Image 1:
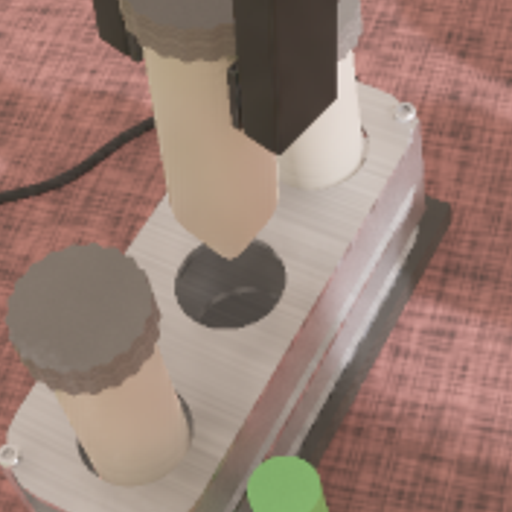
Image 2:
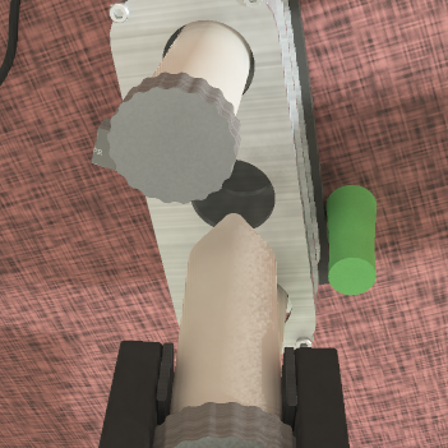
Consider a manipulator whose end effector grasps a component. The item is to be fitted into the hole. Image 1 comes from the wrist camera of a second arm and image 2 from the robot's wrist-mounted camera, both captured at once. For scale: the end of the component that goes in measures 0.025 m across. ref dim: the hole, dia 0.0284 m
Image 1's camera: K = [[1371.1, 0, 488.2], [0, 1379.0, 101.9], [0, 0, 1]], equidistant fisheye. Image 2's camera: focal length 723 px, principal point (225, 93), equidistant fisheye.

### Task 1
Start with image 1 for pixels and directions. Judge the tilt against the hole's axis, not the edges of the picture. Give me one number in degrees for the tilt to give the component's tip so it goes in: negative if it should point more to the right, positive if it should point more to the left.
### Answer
-4°
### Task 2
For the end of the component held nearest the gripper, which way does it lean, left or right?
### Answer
right
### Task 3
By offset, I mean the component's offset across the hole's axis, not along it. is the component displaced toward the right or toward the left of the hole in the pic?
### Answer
toward the right
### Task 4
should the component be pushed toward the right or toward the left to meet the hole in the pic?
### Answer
toward the left
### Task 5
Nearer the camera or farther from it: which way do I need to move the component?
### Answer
Farther from it.
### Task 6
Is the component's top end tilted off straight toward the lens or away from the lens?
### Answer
Toward the lens, 5 degrees.
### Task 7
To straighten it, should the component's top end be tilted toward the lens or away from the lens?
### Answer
Away from the lens, 5 degrees.
